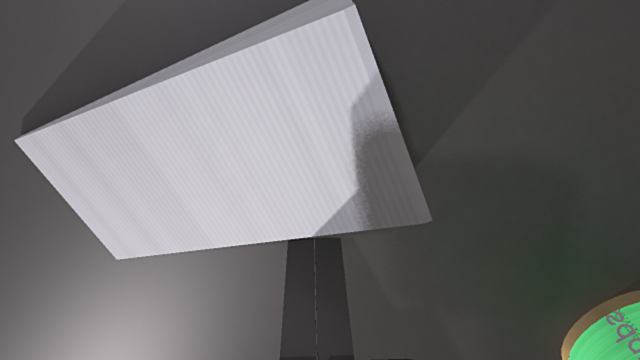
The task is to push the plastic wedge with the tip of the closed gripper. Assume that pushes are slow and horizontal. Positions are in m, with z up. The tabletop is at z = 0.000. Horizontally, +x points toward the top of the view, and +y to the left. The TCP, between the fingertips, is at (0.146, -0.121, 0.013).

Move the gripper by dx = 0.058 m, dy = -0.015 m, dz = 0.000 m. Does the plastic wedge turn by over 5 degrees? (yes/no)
yes

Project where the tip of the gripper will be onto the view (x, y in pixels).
(378, 69)

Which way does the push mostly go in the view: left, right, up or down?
up

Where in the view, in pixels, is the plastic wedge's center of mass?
(250, 141)
